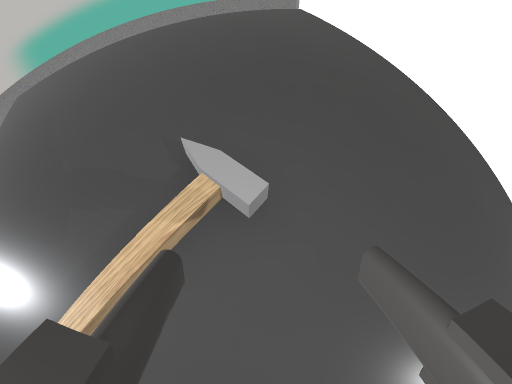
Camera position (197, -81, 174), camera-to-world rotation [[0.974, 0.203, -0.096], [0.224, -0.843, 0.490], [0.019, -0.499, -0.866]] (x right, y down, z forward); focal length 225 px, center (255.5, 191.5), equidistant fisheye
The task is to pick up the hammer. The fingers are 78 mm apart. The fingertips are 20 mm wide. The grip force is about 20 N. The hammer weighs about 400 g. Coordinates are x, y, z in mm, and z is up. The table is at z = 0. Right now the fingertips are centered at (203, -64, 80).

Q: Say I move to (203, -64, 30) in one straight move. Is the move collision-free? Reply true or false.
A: true
